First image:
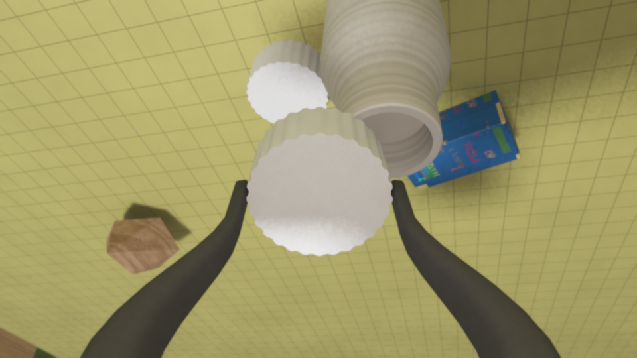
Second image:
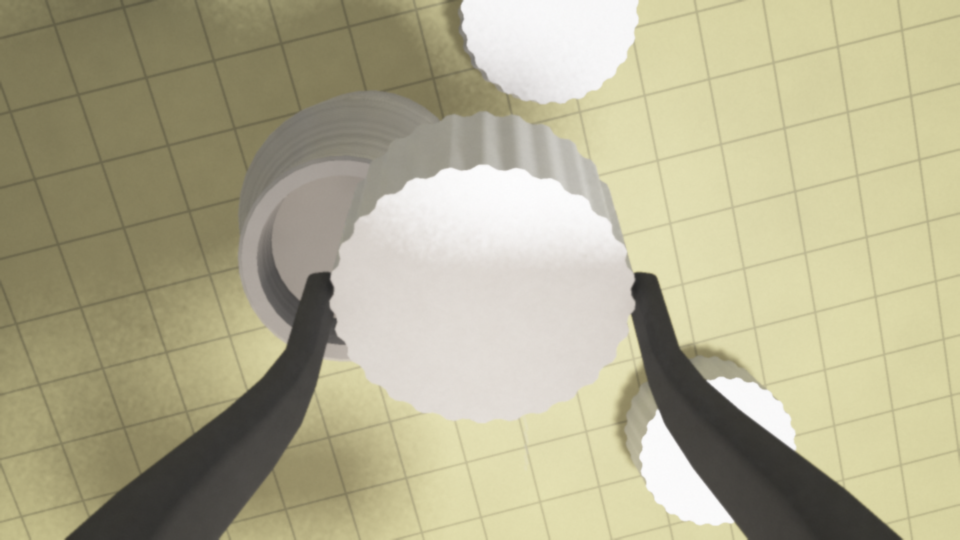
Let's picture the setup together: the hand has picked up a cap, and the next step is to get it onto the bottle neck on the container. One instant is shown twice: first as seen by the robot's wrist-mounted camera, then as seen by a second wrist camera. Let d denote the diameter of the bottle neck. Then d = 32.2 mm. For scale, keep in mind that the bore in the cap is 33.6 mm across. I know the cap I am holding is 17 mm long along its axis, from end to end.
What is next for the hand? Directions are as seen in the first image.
Swing the cap's rear end 5° left and 18° away from the camera, pivoting on its leading end. Move the cap 2.07 cm right and 0.35 cm toward the camera. Then guide it straight on.
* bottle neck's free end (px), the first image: [388, 145]
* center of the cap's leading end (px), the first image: [319, 167]
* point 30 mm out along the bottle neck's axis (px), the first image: [392, 227]
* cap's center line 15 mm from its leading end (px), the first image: [319, 194]
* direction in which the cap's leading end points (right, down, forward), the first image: [0.00, -0.51, 0.86]
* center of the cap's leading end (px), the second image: [482, 239]
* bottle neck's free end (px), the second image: [344, 262]
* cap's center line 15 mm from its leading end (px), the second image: [482, 295]
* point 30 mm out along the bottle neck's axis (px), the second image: [325, 313]
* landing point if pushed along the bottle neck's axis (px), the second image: [479, 231]
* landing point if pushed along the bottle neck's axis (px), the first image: [320, 152]

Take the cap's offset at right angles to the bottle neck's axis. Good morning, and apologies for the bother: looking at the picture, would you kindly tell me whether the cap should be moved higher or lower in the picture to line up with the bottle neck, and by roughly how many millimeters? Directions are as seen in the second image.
Lower, by 4.4 mm
